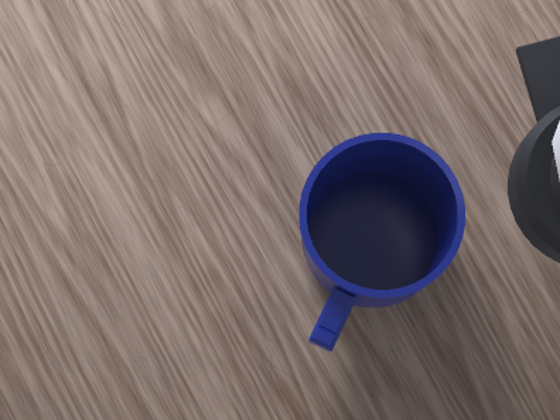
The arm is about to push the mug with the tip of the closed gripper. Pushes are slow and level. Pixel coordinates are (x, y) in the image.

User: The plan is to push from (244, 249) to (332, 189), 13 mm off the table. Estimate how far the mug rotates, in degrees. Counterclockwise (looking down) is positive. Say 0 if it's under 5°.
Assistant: -28
